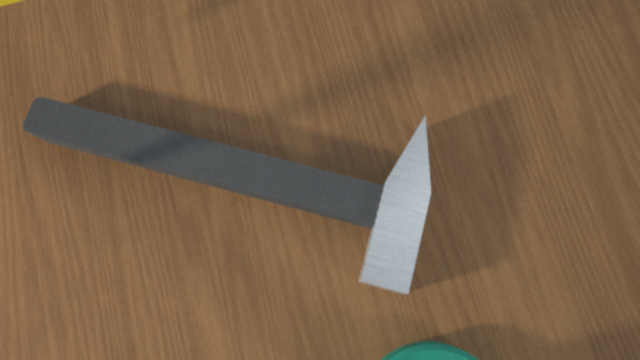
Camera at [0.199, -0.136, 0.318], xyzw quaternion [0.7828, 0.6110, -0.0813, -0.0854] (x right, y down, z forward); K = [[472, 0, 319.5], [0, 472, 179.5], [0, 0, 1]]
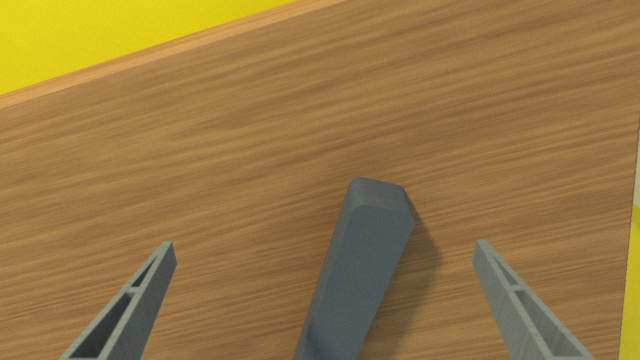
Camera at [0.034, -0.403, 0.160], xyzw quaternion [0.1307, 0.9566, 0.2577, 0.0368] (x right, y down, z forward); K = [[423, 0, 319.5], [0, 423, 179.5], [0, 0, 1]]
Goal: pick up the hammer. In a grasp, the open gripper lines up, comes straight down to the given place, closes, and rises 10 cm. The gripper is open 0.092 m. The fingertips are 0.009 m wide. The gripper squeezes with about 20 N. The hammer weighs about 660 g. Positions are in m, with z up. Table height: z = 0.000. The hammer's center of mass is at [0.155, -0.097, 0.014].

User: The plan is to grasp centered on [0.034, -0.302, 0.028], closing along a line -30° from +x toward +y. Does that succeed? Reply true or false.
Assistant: false
